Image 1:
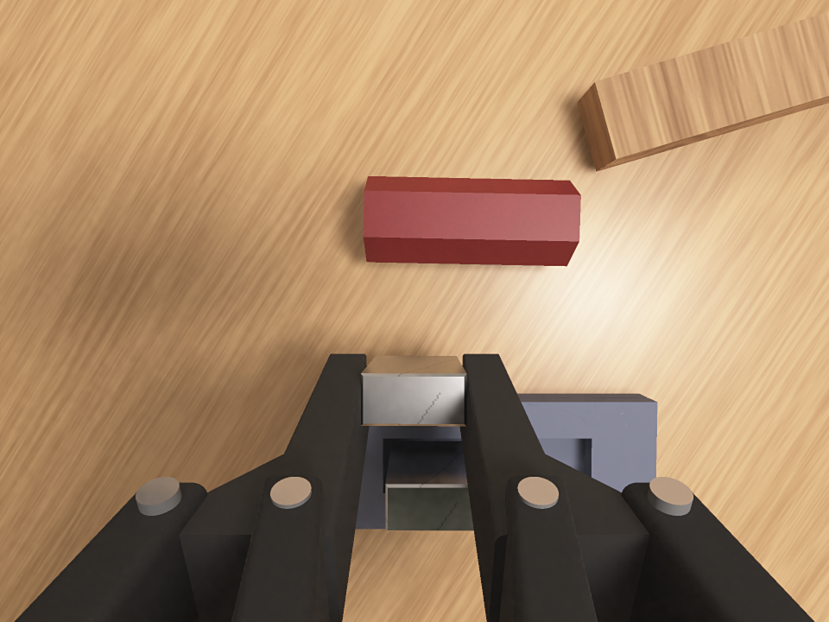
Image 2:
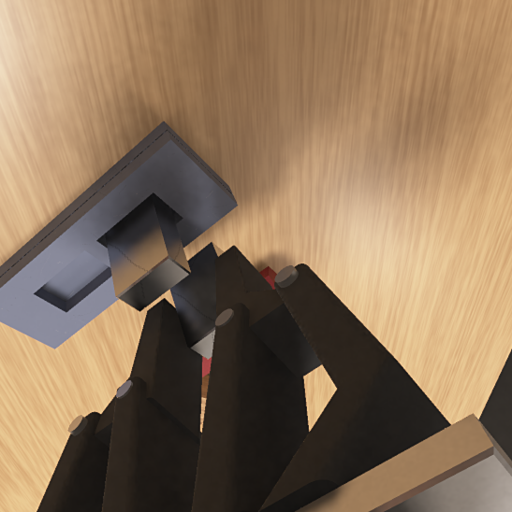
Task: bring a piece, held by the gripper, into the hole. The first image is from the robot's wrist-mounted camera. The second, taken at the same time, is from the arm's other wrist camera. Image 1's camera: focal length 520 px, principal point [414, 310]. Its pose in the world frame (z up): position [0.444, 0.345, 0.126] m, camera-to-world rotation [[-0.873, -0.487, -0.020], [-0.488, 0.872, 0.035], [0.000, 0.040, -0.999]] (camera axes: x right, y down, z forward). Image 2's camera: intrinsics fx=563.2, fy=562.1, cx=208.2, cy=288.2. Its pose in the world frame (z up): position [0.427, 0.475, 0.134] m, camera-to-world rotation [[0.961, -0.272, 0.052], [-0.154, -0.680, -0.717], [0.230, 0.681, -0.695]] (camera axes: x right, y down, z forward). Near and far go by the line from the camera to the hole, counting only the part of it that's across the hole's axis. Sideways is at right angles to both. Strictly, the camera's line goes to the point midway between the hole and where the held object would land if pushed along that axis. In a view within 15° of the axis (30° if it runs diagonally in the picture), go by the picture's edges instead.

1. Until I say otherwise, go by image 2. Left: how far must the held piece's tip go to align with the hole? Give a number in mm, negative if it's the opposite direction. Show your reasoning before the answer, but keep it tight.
Tip at [197, 265], hole at [75, 282]
Gap along the axis ≈ 2.6 mm
Pushed straight in, it lands at [195, 260]
Its miss has a component of 122.5 px right
Scale that way ≈ 3.41 px/mm
Offset = 122.5 / 3.41 = 35.9 mm
So: 35.9

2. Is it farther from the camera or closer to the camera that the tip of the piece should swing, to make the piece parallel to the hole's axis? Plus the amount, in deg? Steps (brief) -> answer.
If it were straight, the piece would be seen about 43° from end-on
It's seen about 44° from end-on
Its rear end leans 44 - 43 = 1° farther from the camera, so its tip points closer to the camera
So: 1° farther

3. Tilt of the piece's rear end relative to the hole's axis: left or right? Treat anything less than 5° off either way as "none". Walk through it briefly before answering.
Tip at [197, 265]
20 mm back along its center line: [215, 313]
If it were straight, that would be at [213, 314]
The difference has a component of 1.9 px right
At about 3.66 px/mm, that's 1.9 / 3.66 = 0.5 mm
Its rear end leans asin(0.5 / 20) = 1° that way, so its tip points left
So: none
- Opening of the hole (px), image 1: [544, 465]
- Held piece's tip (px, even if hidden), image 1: [416, 375]
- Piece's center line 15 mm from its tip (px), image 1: [415, 386]
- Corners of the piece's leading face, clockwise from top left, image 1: [378, 357], [454, 357], [454, 393], [378, 393]
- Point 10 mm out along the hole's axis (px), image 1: [556, 482]
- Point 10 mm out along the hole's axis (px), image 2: [77, 307]
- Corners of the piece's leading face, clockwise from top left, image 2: [168, 276], [211, 242], [226, 255], [184, 288]
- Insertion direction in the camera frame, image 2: [-0.23, -0.68, 0.69]
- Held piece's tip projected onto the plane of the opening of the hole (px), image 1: [416, 373]

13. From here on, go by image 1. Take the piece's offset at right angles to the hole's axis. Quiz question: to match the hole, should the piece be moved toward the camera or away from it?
Away from it

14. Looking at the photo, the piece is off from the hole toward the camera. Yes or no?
Yes
